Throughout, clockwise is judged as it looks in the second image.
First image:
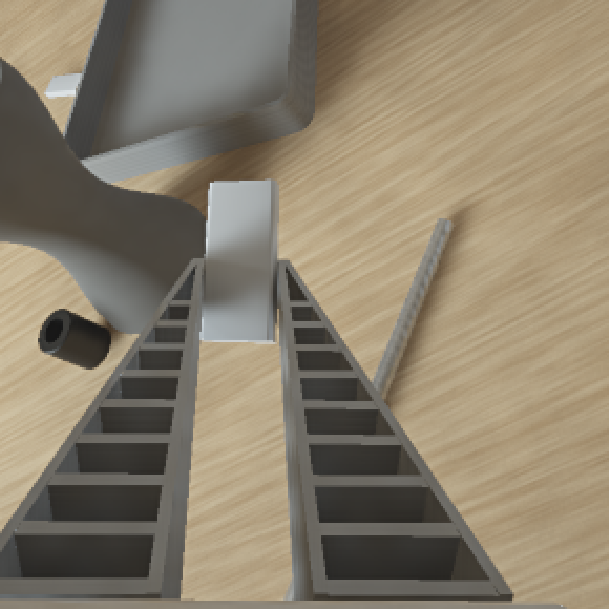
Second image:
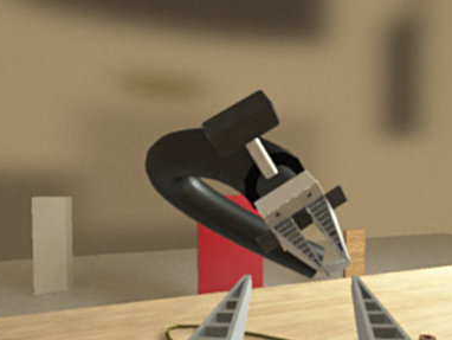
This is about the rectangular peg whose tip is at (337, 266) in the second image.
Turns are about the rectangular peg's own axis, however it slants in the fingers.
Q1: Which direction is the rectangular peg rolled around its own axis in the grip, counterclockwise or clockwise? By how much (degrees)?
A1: 15° clockwise
